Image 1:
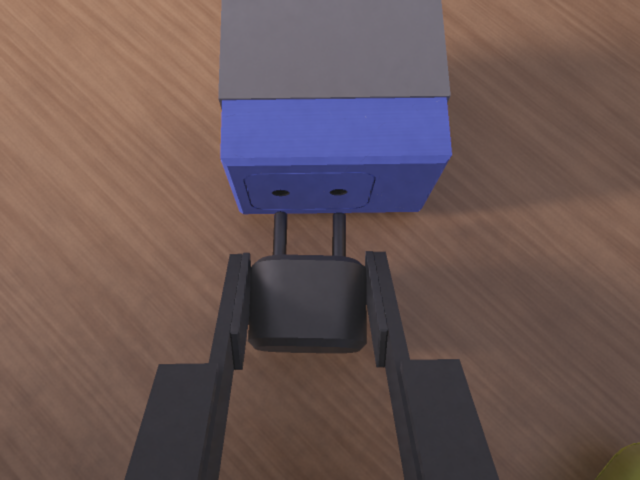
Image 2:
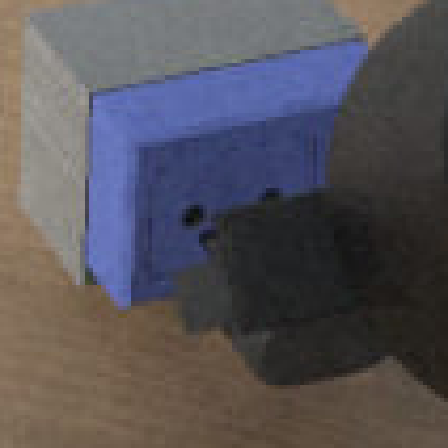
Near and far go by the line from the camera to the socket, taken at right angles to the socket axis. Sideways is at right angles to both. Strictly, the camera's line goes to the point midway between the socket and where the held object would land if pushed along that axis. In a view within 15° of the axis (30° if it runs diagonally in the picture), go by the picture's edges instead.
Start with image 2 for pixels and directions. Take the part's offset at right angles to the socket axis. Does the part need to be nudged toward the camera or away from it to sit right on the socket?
Toward it
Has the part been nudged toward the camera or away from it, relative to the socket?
Away from it
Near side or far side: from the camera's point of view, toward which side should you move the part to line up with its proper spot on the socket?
Near side
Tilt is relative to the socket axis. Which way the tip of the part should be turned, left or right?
It should be turned to the left.
